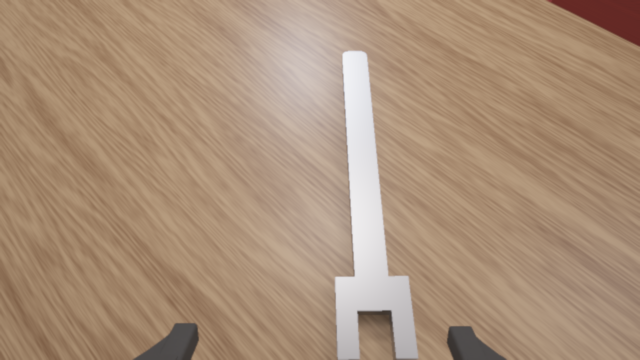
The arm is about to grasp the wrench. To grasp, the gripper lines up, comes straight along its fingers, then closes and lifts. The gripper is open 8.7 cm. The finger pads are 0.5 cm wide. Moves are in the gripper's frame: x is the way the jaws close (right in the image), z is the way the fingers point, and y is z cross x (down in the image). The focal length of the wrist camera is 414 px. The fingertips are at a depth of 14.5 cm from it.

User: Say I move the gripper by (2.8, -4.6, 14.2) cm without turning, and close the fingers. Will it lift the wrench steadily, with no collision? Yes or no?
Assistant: Yes

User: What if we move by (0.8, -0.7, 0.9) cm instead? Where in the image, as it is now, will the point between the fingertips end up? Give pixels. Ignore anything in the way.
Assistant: (345, 299)

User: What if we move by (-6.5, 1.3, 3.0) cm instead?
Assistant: (171, 309)
